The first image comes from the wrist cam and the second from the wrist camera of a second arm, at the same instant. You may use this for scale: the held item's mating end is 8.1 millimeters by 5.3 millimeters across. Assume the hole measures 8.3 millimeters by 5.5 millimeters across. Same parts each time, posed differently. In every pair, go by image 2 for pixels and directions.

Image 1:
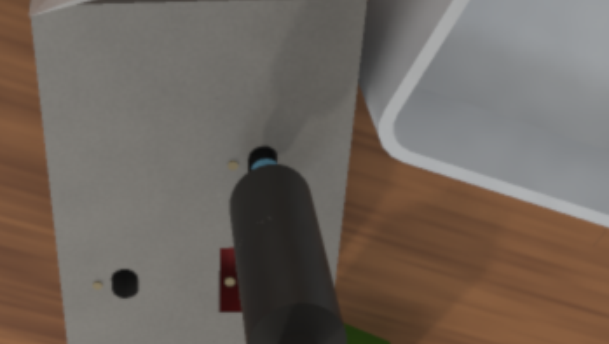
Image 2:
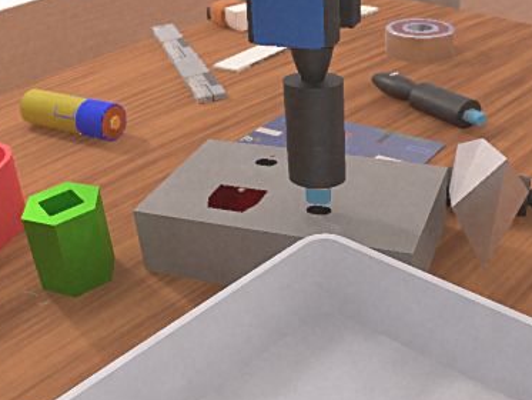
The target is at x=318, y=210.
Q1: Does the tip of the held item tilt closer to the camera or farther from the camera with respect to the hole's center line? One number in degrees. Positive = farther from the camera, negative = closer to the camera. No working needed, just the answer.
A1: 0.0
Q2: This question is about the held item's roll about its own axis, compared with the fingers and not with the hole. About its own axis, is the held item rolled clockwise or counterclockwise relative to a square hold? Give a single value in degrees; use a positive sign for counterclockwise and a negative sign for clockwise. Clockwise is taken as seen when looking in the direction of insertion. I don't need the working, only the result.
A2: 0.0
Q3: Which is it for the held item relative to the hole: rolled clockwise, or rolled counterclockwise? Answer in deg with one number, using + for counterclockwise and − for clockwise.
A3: 0.0
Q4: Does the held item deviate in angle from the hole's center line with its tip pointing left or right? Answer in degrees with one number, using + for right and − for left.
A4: 0.0
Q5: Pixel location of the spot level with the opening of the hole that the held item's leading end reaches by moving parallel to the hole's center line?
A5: x=318, y=210

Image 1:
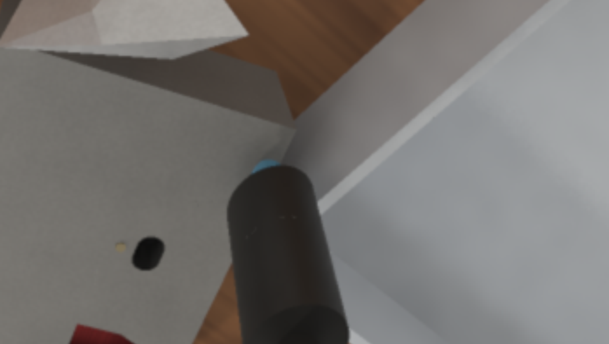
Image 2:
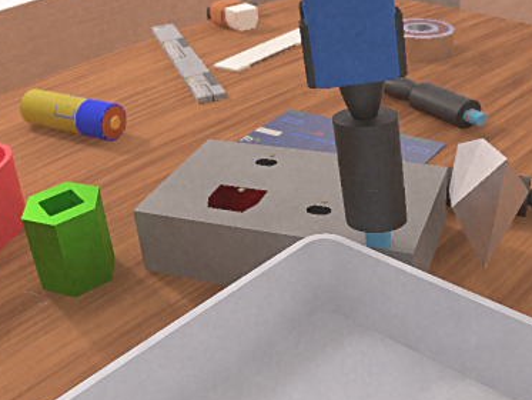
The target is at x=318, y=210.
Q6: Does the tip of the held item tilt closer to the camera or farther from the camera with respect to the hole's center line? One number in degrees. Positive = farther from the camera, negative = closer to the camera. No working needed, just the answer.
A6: -1.1
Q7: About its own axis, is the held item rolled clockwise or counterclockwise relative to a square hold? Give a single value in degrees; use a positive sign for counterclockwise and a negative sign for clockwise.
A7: -25.3
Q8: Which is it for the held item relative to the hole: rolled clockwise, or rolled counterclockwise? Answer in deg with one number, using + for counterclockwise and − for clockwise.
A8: -4.0
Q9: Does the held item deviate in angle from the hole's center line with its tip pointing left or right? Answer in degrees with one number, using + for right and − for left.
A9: 5.4
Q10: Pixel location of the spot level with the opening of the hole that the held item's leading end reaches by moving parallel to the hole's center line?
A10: x=379, y=245

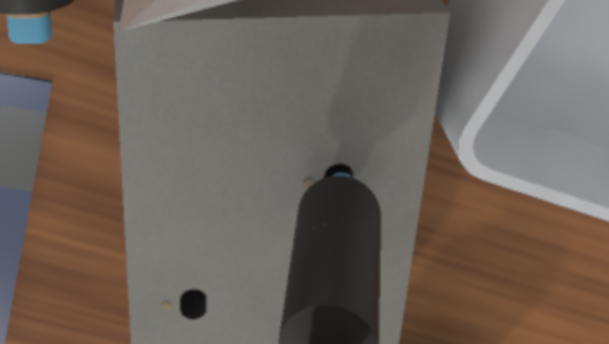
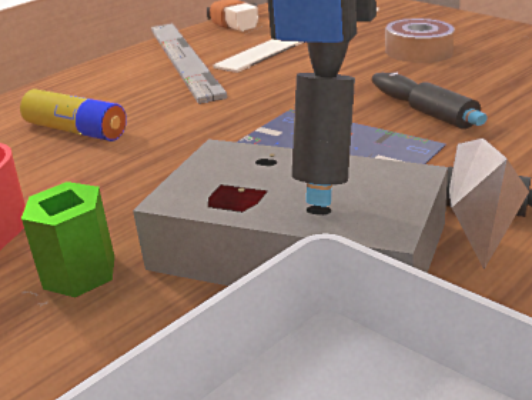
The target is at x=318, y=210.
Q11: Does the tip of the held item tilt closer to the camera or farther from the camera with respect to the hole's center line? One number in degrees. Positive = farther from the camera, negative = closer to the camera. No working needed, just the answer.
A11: -12.4
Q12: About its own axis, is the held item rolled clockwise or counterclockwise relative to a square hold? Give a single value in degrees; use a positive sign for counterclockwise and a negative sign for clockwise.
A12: -0.1
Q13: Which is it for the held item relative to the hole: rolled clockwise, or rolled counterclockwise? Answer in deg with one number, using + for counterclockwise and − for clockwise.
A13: 0.0
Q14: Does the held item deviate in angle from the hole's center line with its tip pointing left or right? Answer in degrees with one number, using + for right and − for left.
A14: -5.5
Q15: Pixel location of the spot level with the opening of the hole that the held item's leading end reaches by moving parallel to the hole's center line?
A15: x=318, y=210
